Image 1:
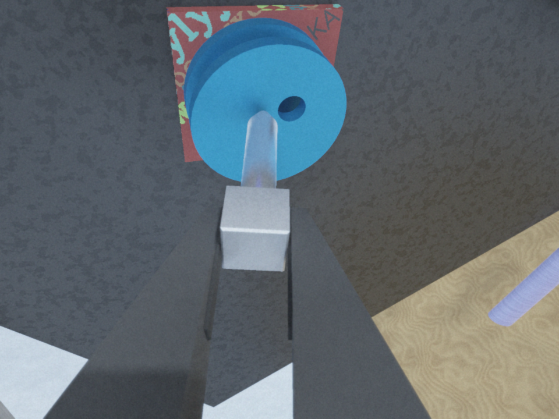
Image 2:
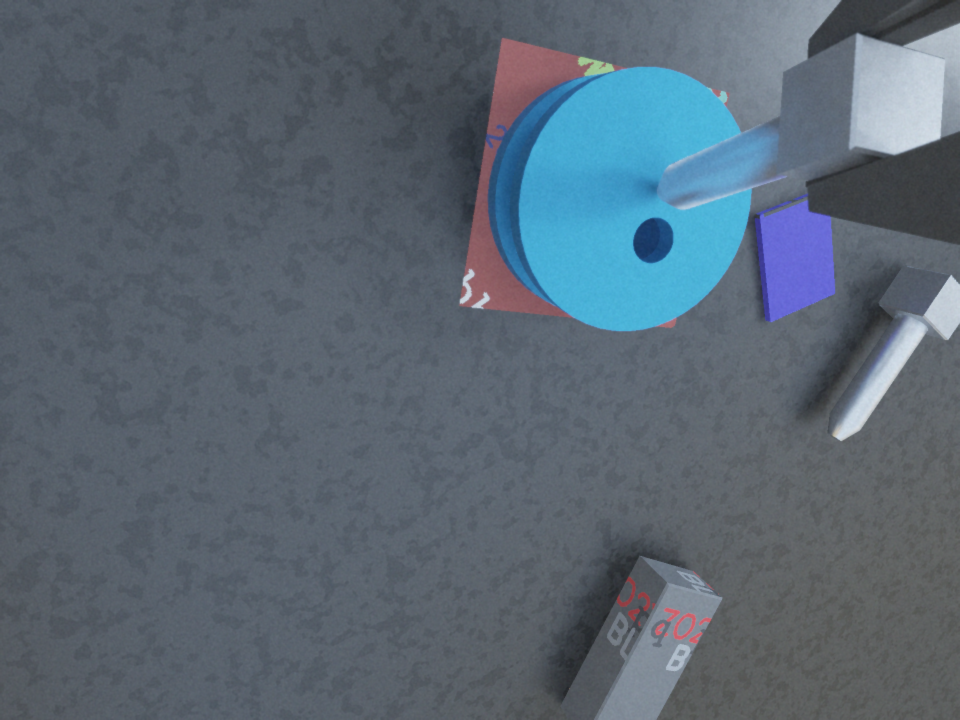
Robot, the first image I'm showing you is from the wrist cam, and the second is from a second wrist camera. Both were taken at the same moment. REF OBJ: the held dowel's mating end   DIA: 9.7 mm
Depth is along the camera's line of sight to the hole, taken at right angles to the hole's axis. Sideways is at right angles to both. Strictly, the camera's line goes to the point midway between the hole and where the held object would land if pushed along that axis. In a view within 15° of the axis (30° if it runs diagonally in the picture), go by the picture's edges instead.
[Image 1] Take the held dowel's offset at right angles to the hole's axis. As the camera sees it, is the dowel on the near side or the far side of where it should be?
the near side
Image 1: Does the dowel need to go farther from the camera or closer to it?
Farther from the camera, by 4.0 mm.
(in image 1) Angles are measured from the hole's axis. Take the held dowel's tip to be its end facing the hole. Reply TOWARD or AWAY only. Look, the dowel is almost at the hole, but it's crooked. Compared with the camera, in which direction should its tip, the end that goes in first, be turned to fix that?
TOWARD
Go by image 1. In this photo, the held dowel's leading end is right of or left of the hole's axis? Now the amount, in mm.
9.7 mm left
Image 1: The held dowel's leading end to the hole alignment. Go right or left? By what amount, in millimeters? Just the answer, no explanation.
9.7 mm right
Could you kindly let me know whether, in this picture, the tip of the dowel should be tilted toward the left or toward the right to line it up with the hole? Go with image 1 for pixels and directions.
The tip should be tilted toward the left.
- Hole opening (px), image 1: (291, 109)
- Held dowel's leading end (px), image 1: (263, 116)
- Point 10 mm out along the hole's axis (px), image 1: (300, 125)
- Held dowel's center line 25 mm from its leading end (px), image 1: (259, 164)
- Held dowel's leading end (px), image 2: (666, 191)
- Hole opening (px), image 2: (653, 240)
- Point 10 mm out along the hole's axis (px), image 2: (678, 247)
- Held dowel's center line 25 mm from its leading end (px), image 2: (744, 161)
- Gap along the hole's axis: 1.8 mm
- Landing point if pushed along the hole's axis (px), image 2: (661, 191)
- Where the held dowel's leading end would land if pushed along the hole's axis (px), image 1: (261, 113)
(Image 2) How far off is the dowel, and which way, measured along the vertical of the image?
10.5 mm toward the top
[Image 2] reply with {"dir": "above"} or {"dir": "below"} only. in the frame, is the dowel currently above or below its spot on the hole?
{"dir": "above"}
